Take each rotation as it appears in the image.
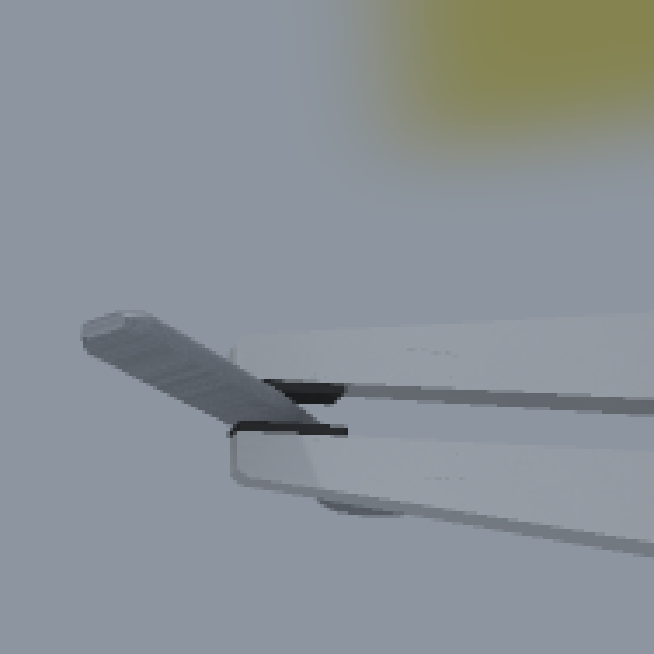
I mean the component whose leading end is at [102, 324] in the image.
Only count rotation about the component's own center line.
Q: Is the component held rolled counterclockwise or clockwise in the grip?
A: Counterclockwise
